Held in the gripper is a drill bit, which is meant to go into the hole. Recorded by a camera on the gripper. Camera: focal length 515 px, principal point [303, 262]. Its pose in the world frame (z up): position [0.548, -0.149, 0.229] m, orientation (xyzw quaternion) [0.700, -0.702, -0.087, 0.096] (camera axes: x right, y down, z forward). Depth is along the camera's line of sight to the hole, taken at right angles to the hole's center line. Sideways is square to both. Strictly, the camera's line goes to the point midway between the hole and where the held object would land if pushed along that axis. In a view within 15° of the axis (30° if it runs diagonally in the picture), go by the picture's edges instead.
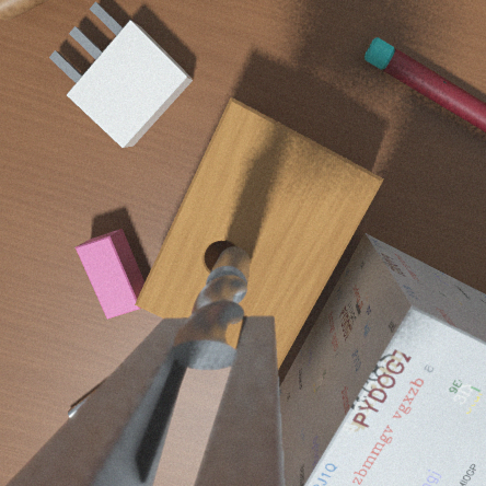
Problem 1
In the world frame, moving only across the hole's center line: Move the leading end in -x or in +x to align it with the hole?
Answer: +x
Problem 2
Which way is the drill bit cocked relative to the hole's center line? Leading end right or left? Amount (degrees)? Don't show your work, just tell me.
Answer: 1 degree left
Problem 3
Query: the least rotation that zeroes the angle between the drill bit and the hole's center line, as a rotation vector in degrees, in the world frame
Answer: [-4, -6, 0]
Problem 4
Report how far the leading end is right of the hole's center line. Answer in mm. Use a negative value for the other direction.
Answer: 4.5
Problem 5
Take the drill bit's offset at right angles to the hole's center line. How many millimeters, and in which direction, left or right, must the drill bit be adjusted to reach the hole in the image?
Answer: 4.5 mm, left
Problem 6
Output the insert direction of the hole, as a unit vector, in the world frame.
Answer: [0.00, 0.00, -1.00]
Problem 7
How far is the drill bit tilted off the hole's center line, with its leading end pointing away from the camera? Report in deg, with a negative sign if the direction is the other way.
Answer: 7
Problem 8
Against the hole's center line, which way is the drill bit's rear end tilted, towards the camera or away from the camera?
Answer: towards
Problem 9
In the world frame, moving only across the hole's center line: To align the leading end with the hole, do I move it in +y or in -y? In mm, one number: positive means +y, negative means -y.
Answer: 4.6
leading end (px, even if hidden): [234, 261]
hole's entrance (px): [222, 258]
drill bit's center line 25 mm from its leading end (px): [230, 273]
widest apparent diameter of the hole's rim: 37 px
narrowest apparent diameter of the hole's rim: 35 px
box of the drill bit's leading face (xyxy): [221, 249, 247, 274]
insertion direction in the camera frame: [-0.01, -0.26, 0.97]
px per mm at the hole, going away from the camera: 2.6
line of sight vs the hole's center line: 16 degrees
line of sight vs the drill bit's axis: 9 degrees
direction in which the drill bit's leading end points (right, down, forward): [-0.08, -0.15, 0.99]
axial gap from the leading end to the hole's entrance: 0.8 mm
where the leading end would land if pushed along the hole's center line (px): [234, 261]
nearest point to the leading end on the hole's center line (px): [221, 259]
